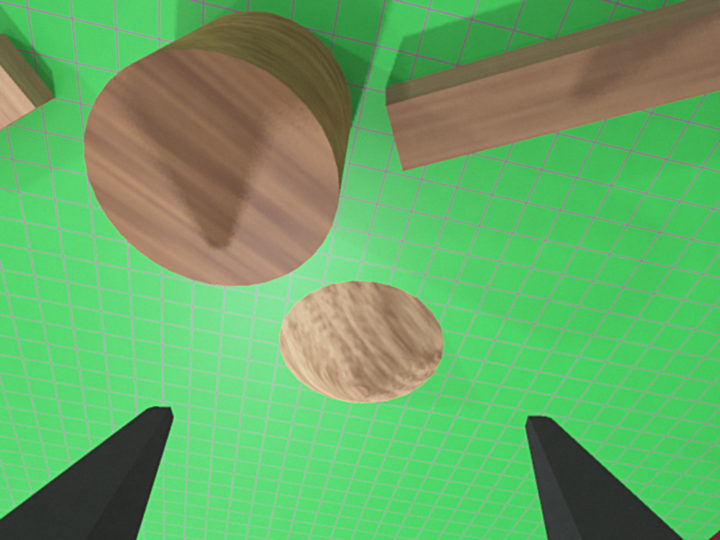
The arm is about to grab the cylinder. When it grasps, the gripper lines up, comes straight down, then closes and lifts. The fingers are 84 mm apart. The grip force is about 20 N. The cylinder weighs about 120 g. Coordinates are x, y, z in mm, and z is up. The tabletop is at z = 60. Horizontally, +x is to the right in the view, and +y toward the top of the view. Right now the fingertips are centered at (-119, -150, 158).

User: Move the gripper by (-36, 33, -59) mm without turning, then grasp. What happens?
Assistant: It's held firmly, and lifts cleanly.

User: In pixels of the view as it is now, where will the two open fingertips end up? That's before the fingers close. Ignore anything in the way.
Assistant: (100, 180) and (376, 183)
